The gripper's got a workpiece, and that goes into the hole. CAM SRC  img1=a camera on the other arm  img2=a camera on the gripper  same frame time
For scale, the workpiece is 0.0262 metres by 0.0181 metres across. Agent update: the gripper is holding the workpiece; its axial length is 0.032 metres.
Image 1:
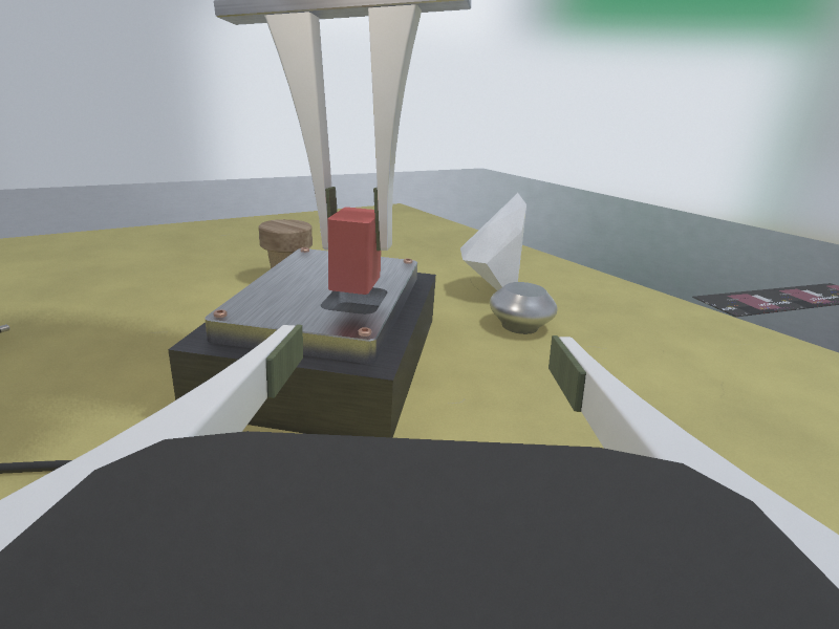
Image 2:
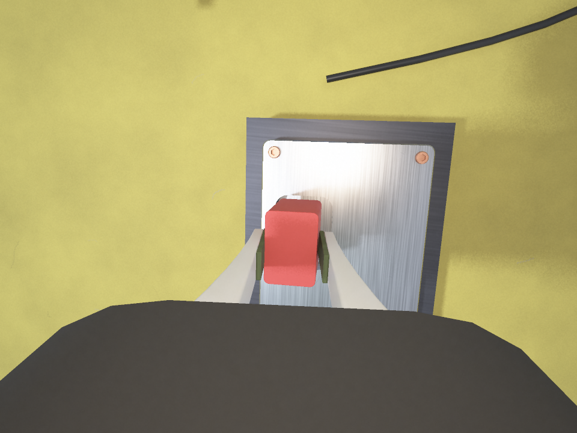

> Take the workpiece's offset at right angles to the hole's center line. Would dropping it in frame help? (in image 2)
Yes
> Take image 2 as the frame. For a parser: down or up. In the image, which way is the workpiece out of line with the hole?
up
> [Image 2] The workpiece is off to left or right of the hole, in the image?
Left
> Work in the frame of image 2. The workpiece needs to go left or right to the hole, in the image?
Right
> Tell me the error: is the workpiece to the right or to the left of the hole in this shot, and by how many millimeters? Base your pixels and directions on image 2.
To the left, 1 millimeter
